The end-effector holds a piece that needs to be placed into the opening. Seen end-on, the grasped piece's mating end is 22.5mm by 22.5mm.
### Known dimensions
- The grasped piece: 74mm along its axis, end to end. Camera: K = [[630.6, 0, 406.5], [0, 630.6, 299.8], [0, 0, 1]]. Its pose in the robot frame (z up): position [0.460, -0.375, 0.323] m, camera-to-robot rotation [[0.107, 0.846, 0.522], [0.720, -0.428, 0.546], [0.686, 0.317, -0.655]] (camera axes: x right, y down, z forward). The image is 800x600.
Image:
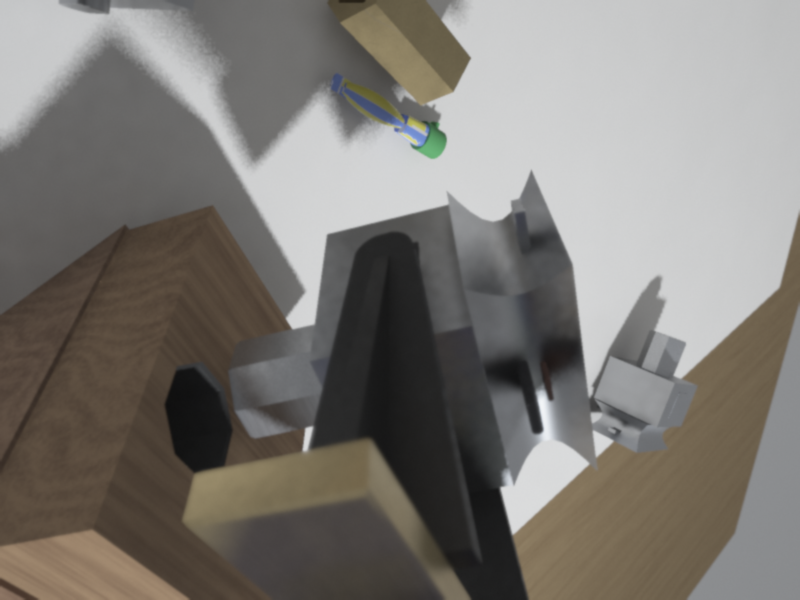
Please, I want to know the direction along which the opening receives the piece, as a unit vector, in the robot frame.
[0.20, -0.67, -0.71]
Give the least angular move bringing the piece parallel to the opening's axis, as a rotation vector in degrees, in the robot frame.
[3, -2, 2]
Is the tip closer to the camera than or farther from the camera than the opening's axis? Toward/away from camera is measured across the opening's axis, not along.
farther
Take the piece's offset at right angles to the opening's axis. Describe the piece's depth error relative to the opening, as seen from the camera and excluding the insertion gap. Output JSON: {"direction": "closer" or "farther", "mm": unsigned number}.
{"direction": "farther", "mm": 10.8}
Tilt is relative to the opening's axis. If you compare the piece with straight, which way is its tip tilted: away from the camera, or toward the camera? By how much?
Toward the camera, 4.4 degrees
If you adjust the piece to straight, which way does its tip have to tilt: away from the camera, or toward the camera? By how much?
Away from the camera, 4.4 degrees
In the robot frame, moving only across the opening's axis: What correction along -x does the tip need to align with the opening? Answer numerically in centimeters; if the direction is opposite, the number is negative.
0.30
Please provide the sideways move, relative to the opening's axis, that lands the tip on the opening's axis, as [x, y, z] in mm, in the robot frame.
[-3.0, -8.5, 7.2]
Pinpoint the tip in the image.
[250, 389]
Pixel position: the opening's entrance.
[201, 418]
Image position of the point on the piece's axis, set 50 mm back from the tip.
[457, 345]
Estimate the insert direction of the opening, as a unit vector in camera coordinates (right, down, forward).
[-0.95, 0.23, 0.20]
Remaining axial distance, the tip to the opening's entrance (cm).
0.75 cm
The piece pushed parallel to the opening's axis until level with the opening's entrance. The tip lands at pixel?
[222, 396]
